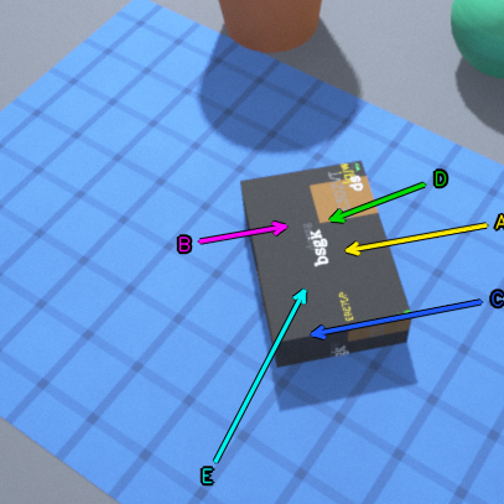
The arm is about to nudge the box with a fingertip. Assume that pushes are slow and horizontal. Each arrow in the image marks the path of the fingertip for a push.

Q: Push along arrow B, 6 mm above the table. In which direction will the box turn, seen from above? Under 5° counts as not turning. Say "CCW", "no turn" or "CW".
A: CW
